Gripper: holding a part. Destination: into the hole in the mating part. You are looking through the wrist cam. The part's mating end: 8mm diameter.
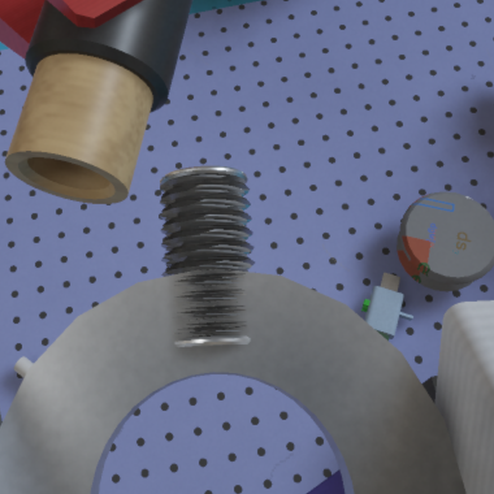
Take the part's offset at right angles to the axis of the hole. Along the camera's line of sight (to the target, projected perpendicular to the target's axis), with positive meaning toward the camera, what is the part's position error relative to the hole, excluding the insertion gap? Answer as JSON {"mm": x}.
{"mm": 12.9}

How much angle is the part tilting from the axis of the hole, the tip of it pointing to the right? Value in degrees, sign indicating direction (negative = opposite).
-15

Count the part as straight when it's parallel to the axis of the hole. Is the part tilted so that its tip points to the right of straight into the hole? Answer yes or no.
no

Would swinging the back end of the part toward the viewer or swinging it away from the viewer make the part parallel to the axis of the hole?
Toward

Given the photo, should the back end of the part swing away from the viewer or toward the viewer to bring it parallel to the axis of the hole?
Toward

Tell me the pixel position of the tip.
x=203, y=177

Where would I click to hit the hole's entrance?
x=66, y=179

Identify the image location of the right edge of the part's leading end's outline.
x=246, y=177

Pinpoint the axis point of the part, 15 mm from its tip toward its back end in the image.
x=213, y=355

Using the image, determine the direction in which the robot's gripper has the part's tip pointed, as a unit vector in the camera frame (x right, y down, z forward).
[-0.04, -0.95, 0.32]

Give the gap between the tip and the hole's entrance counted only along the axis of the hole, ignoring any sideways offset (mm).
1.1

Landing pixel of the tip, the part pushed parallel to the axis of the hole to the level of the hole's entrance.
x=206, y=166
